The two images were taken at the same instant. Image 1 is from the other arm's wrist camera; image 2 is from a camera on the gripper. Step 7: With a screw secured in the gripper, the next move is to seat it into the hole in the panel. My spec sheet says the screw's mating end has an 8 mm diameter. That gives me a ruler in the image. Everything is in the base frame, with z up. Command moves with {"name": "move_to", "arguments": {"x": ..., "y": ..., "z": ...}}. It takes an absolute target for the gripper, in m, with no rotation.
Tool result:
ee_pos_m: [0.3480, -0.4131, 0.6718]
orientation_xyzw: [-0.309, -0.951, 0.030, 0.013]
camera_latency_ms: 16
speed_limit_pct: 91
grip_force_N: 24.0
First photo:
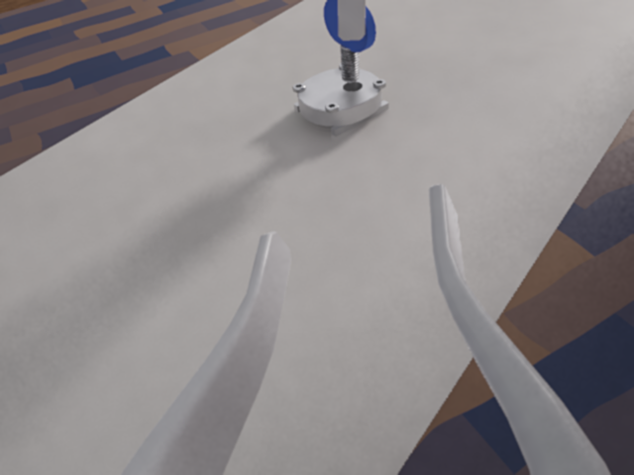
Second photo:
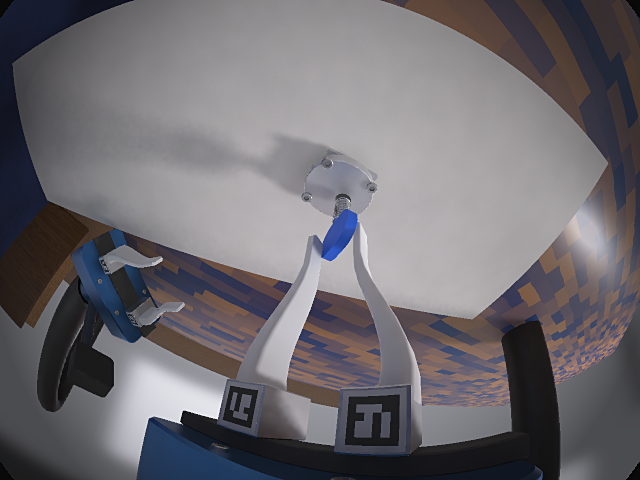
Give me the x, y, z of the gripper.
[0.3480, -0.4131, 0.6718]
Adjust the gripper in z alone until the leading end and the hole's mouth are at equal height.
{"name": "move_to", "arguments": {"x": 0.3480, "y": -0.4131, "z": 0.6681}}
